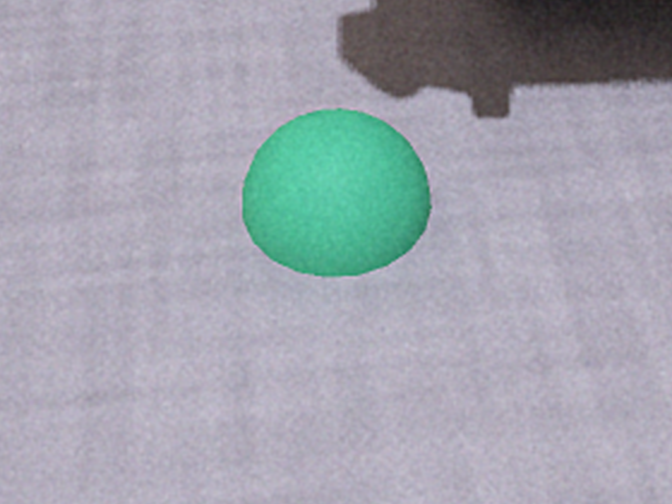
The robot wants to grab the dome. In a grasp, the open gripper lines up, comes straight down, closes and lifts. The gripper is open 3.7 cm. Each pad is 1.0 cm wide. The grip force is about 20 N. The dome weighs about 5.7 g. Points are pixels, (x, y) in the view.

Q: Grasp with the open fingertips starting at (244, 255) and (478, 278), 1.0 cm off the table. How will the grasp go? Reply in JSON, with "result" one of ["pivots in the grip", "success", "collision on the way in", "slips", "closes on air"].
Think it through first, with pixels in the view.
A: Way in: clear.
Between the pads: nothing. They close 0.3 cm to the side of it.
Answer: {"result": "closes on air"}
